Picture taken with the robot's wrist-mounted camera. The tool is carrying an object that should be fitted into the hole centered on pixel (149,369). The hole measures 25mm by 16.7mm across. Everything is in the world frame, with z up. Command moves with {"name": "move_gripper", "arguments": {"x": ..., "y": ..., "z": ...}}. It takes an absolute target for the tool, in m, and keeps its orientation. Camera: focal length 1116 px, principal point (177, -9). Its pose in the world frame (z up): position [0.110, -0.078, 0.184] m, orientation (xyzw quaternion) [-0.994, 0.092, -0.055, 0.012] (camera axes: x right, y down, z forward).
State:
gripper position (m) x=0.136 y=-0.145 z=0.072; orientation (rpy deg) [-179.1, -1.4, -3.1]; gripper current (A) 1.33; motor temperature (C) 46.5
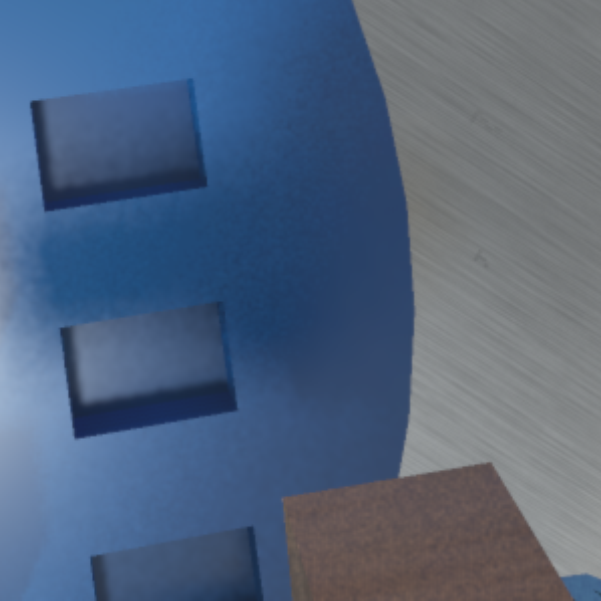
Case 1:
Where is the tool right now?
x=0.136 y=-0.145 z=0.072

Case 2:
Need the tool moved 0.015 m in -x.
{"name": "move_gripper", "arguments": {"x": 0.121, "y": -0.145, "z": 0.072}}

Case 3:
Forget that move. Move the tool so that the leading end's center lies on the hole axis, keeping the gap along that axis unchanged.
{"name": "move_gripper", "arguments": {"x": 0.113, "y": -0.134, "z": 0.072}}
